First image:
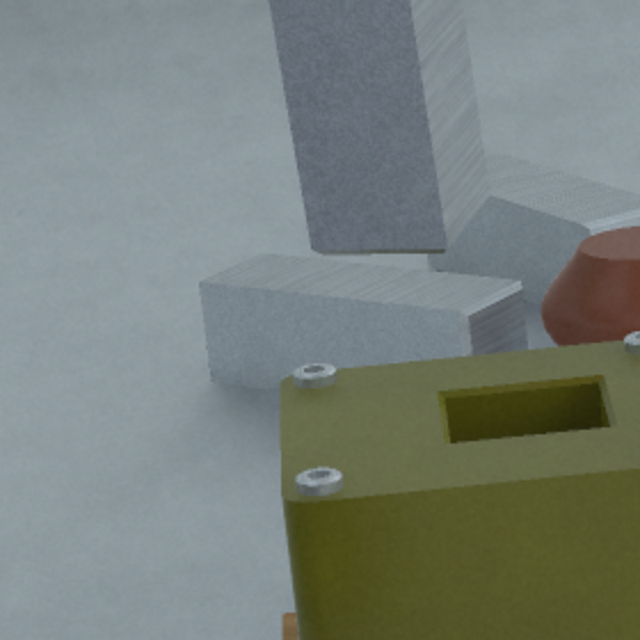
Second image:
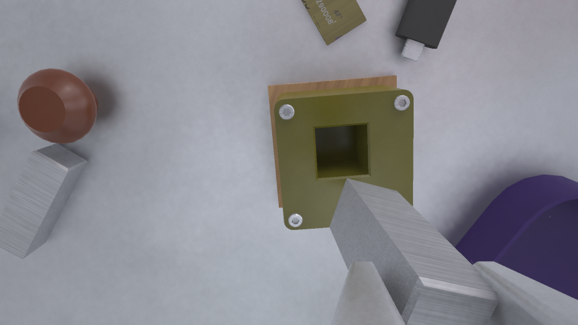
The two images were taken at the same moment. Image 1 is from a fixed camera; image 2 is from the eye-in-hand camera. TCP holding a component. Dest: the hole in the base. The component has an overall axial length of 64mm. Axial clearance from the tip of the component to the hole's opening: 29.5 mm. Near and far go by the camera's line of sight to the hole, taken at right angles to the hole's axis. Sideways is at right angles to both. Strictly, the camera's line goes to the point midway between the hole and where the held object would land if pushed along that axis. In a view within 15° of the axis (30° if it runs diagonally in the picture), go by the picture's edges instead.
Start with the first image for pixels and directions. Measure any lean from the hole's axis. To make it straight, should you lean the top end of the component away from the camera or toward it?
away
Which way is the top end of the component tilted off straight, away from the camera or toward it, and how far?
Toward the camera, 5 degrees
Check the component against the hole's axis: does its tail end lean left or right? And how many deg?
3° left
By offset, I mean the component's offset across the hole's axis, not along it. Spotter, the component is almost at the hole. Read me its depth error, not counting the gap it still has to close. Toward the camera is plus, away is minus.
+3.1 mm
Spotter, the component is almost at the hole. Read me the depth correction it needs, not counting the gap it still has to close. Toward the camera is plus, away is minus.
-3.1 mm
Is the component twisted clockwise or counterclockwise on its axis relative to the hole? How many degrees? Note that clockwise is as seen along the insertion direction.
21° clockwise
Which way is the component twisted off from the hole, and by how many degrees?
Clockwise, 21°
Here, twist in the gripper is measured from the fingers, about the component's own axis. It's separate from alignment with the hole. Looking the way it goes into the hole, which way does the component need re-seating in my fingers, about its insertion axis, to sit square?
Counterclockwise
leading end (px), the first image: (403, 230)
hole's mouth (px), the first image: (525, 408)
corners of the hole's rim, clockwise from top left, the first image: (443, 392), (598, 376), (611, 424), (450, 441)
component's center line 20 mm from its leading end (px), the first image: (382, 97)
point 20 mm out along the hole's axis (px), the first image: (513, 277)
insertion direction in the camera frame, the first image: [0.07, 0.92, 0.38]
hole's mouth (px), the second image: (342, 152)
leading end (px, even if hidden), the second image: (362, 207)
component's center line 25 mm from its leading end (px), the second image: (384, 240)
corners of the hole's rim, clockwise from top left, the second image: (314, 128), (367, 124), (368, 175), (317, 178)
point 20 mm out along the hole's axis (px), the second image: (349, 163)
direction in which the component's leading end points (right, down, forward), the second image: [-0.10, -0.29, 0.95]
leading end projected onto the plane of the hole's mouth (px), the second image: (349, 183)
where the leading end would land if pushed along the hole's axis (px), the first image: (423, 424)
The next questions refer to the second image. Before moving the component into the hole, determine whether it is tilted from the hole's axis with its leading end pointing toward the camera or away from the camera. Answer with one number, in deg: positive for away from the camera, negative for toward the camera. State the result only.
-5
